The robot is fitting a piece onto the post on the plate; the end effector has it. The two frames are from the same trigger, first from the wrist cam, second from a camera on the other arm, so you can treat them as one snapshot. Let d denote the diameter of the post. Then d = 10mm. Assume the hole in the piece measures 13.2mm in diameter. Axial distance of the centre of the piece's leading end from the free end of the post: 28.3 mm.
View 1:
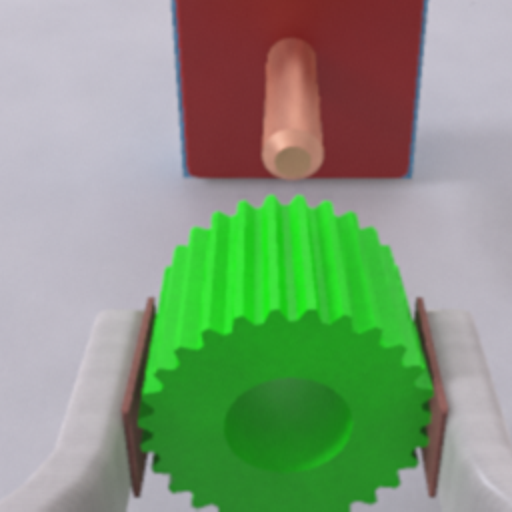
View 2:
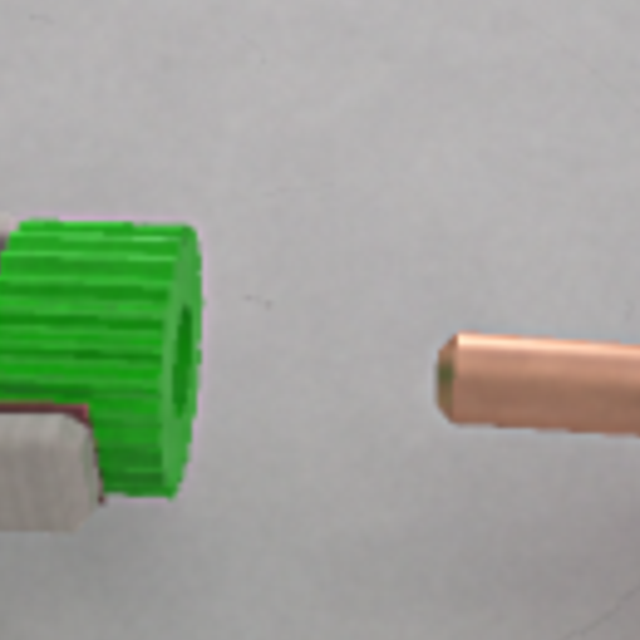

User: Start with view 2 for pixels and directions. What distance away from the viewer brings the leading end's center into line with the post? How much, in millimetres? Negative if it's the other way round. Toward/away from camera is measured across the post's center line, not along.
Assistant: -1.7
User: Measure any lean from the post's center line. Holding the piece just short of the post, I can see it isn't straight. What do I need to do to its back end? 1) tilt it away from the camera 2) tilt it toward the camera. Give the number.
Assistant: 1
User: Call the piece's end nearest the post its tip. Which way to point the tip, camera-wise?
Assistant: Toward the camera.
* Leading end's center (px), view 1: (281, 296)
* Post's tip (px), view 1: (292, 161)
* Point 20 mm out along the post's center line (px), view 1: (293, 247)
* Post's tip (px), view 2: (436, 377)
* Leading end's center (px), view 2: (182, 362)
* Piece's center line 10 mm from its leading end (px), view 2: (94, 357)
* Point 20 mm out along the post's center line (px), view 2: (253, 367)
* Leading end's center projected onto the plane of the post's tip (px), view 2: (437, 373)
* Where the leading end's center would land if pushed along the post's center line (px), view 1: (283, 165)
